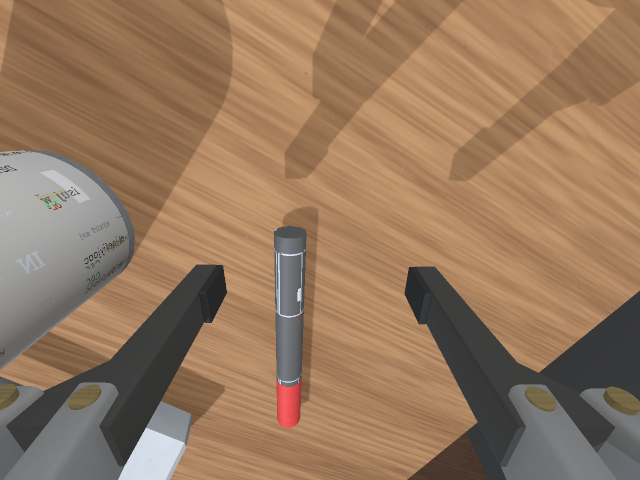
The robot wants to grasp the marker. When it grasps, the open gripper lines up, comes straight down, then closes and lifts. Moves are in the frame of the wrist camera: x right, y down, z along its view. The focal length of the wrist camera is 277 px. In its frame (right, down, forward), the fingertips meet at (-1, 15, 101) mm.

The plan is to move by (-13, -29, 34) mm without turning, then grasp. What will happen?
The fingers miss it, and close on air.

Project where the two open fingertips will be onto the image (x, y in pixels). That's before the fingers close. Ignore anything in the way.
(221, 209) and (357, 211)

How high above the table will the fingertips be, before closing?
6 mm

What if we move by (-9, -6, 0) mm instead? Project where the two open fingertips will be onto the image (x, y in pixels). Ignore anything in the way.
(202, 263) and (382, 265)

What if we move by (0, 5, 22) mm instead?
(242, 283) and (391, 285)

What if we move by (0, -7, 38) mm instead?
(251, 253) and (382, 255)

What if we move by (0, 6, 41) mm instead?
(252, 278) and (381, 279)

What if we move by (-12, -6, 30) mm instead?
(222, 258) and (362, 259)

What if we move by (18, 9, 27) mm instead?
(284, 290) and (426, 292)
